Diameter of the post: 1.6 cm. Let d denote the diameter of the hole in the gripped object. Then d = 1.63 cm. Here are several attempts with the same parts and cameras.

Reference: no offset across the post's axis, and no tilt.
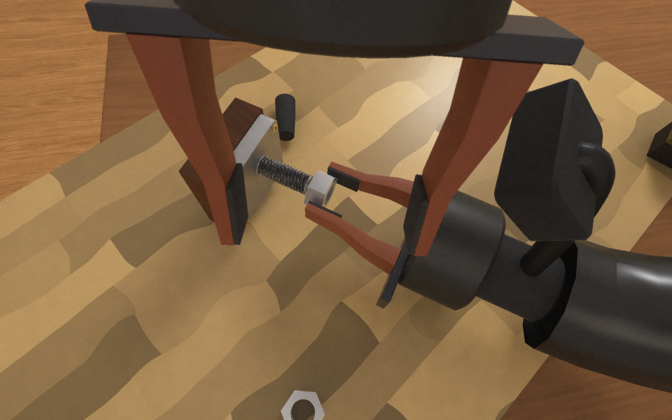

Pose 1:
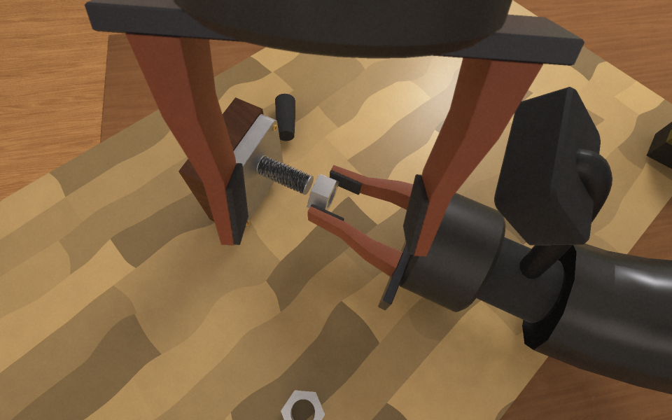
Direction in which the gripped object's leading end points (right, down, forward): [-0.92, -0.37, 0.12]

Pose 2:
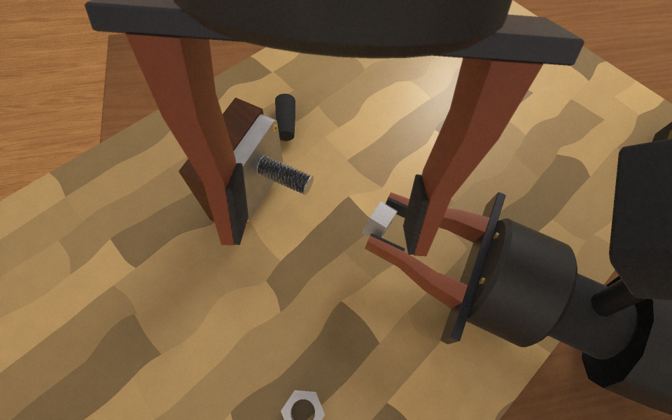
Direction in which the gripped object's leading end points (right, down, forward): [-0.84, -0.51, 0.18]

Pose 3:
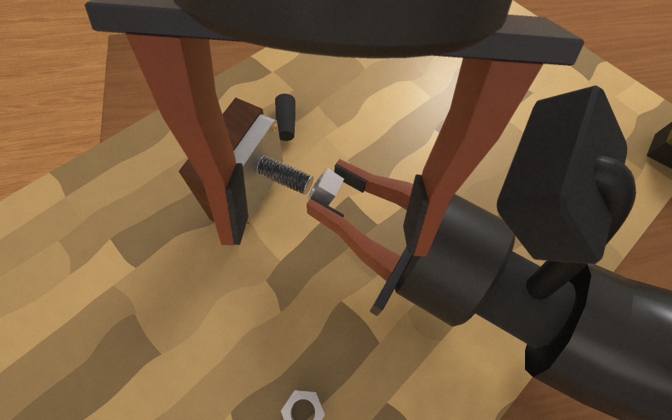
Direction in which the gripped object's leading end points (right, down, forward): [-0.84, -0.50, -0.19]

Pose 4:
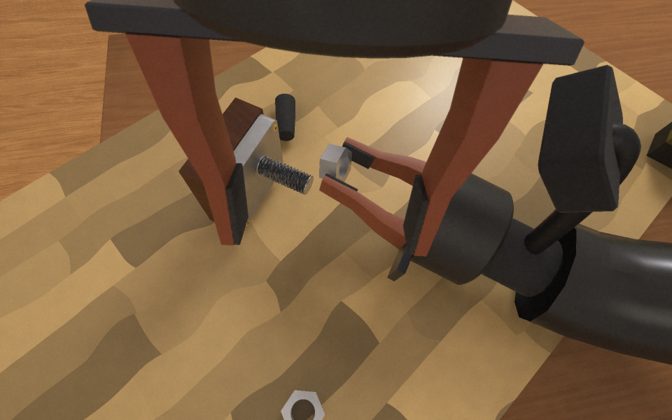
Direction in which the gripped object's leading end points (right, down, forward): [-0.89, -0.28, 0.37]

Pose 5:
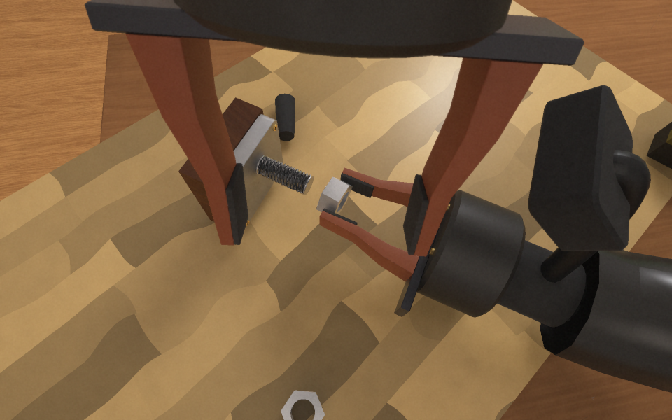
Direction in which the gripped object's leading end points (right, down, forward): [-0.87, -0.46, 0.17]

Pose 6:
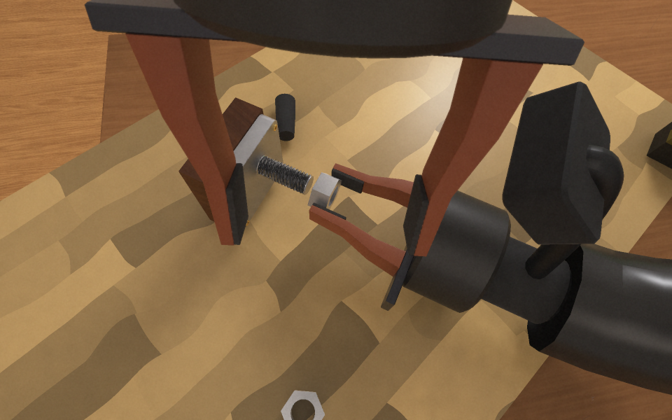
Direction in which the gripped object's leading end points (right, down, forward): [-0.90, -0.41, 0.14]

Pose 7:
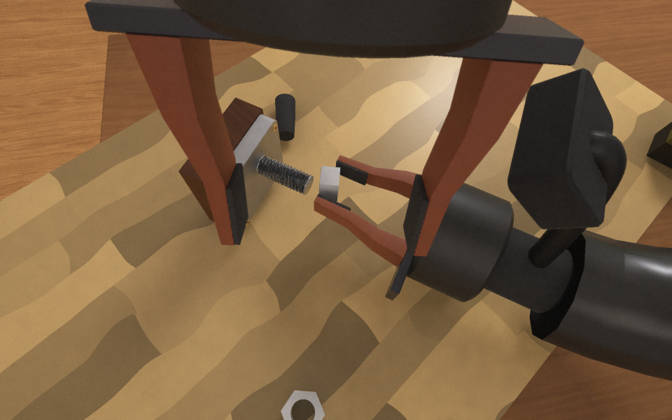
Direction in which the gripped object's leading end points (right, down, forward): [-1.00, -0.10, -0.02]
